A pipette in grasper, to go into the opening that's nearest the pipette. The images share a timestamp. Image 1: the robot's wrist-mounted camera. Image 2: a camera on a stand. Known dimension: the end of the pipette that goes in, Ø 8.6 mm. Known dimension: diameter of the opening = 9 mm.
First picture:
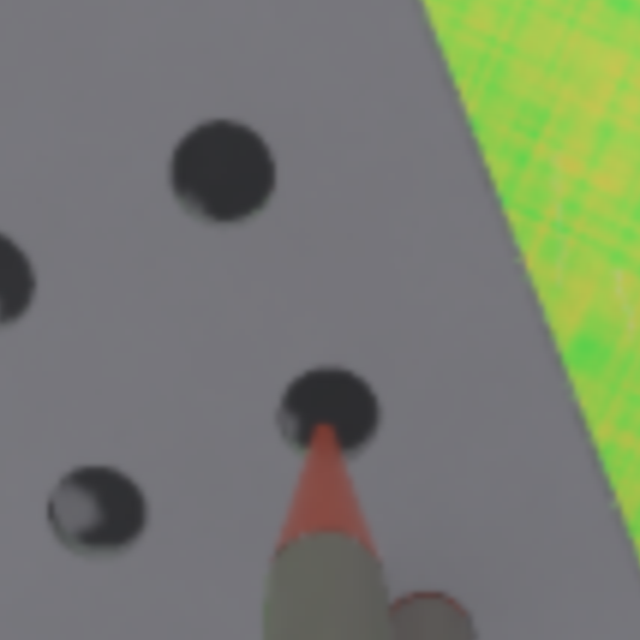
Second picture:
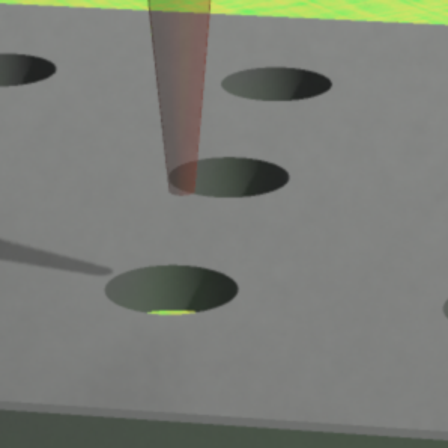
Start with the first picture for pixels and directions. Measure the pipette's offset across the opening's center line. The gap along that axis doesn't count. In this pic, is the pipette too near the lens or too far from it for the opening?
Too near
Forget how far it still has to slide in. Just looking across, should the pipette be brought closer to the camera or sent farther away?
farther away
